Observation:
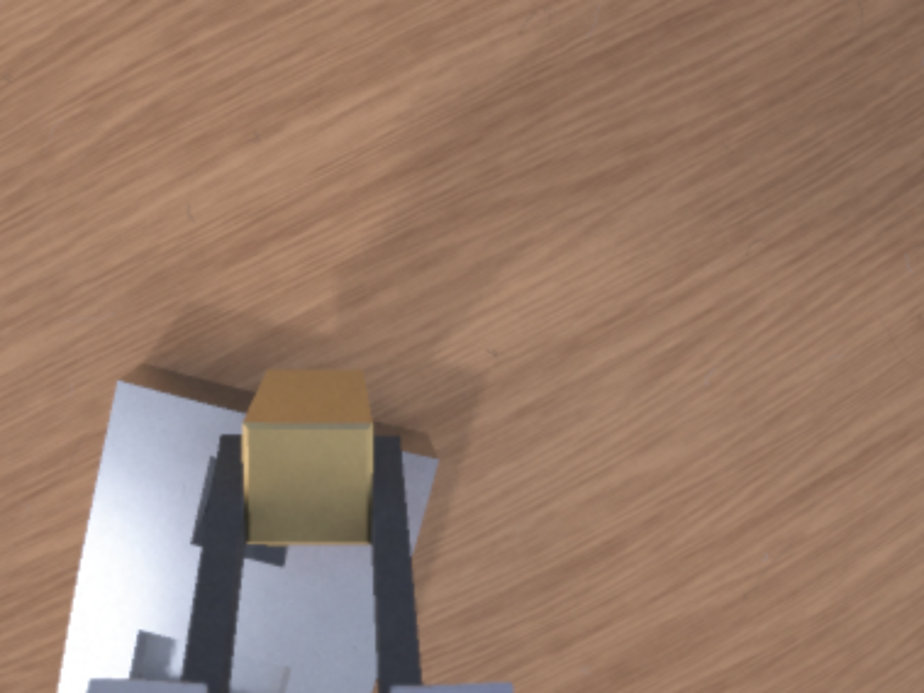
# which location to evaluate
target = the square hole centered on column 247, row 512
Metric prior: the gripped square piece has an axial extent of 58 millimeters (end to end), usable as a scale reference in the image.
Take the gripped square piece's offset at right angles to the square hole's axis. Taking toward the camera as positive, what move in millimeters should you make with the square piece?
-27.1 mm
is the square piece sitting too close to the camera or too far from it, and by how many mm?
too close to the camera, 27.1 mm
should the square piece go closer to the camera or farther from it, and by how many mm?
farther from the camera, 27.1 mm
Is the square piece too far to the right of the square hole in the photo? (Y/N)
Y
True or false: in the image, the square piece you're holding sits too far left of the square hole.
False
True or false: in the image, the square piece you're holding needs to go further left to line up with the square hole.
True
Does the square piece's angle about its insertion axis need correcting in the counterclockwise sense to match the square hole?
No.
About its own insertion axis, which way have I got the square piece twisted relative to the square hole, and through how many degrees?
Counterclockwise, through 14 degrees.
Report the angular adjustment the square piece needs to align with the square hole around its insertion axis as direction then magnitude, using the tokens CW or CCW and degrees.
CW 14
